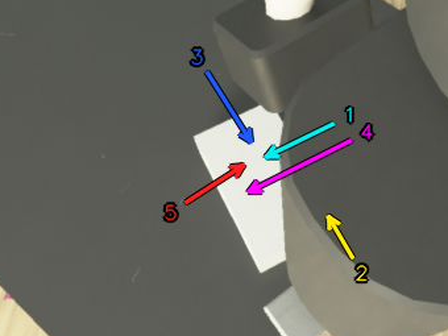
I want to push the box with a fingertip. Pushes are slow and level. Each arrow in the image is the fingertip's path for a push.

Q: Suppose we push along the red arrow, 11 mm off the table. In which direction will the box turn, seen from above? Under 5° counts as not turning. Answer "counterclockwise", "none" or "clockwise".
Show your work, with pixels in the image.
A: The push goes from (186, 202) to (242, 165).
In the image, it goes mostly right.
The center of mass is at (265, 184).
The push's line passes above the center of mass.
Pushing right, above the center of mass, turns it clockwise.
Answer: clockwise
